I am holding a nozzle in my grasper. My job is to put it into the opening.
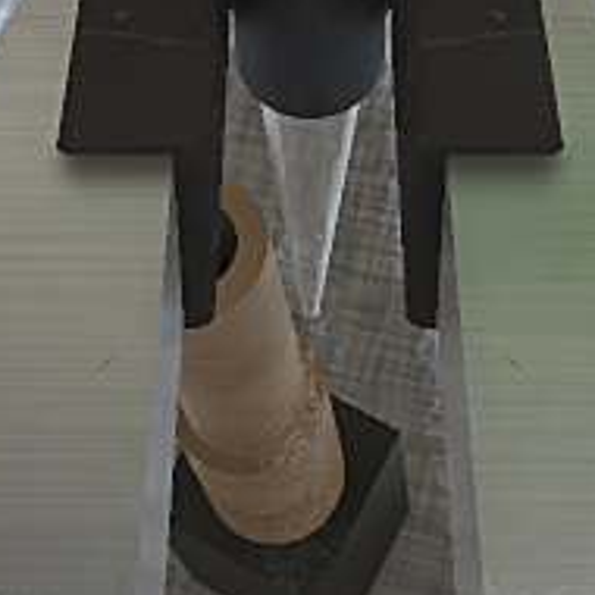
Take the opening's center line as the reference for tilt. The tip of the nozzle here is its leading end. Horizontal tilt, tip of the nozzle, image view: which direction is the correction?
Right

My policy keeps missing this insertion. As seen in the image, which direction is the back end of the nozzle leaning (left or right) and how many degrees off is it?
Right, 4 degrees

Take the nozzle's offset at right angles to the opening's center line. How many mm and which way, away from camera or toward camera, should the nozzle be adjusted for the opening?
9.4 mm away from the camera.

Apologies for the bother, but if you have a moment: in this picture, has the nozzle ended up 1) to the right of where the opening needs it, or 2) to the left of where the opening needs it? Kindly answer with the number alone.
1

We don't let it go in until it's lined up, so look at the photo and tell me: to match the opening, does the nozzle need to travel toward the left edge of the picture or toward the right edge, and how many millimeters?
Toward the left edge, 8.5 mm
